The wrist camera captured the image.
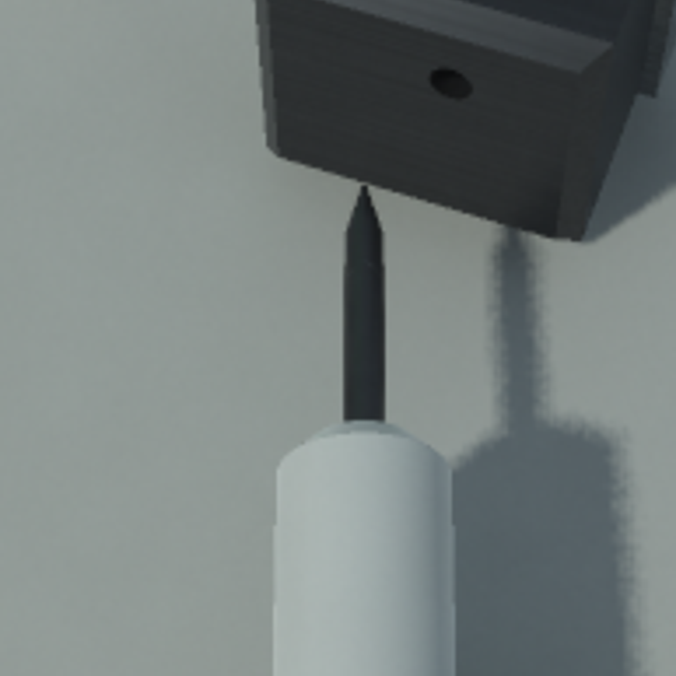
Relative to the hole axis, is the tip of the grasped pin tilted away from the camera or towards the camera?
Away

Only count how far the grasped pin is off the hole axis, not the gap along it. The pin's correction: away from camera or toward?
Toward the camera.

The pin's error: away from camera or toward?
Away from the camera.

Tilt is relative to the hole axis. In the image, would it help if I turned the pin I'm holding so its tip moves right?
Yes

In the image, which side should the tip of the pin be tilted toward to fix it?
Right
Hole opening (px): x=450, y=83
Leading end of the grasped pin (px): x=364, y=187
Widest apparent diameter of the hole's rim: 46 px
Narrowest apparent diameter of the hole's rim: 27 px
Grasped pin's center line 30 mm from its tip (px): x=364, y=598
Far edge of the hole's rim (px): x=445, y=96
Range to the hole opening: 14.1 cm
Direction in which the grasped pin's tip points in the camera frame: [0.00, -0.89, 0.46]
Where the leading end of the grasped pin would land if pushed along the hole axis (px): x=405, y=91
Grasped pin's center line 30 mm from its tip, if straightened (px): x=195, y=577
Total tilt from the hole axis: 20°
